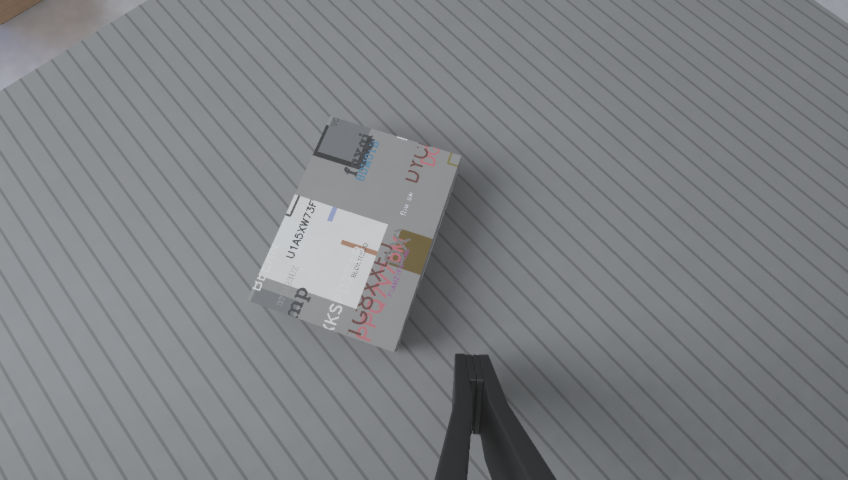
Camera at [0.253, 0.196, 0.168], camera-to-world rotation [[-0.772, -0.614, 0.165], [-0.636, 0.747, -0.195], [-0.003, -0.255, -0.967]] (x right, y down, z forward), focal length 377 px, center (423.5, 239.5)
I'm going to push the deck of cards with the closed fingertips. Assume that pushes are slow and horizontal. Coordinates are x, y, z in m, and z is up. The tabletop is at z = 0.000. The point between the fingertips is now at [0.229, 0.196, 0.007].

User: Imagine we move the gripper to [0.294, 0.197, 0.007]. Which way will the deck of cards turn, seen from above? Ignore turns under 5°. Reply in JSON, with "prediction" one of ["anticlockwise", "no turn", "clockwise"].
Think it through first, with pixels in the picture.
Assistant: The push goes from [470, 379] to [348, 278].
In the picture, it goes mostly left.
The center of mass is at [362, 230].
The push's line passes below the center of mass.
Pushing left, below the center of mass, turns it clockwise.
Answer: {"prediction": "clockwise"}

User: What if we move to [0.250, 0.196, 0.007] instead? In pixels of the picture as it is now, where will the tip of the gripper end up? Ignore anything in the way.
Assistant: [429, 345]

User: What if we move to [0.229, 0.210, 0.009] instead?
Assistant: [449, 408]

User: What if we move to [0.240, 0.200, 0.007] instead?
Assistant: [443, 368]
